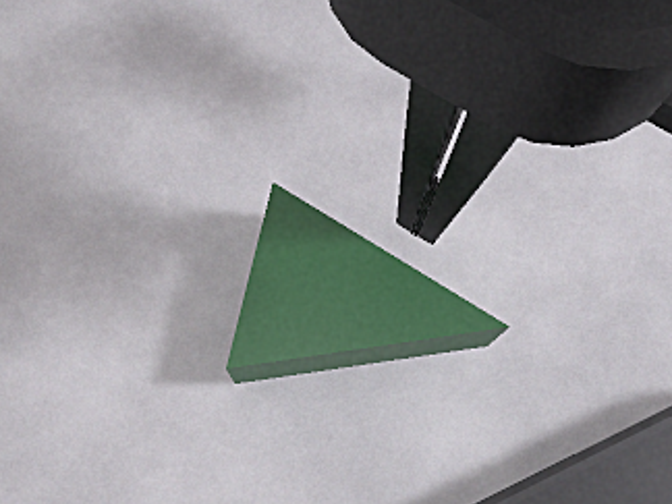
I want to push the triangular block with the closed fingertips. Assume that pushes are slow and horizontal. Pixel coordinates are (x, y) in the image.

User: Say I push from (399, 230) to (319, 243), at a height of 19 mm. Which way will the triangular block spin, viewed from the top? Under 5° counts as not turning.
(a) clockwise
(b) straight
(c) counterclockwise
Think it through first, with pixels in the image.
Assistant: In the image, it goes mostly left.
The center of mass is at (334, 302).
The push's line passes above the center of mass.
Pushing left, above the center of mass, turns it counterclockwise.
Answer: c
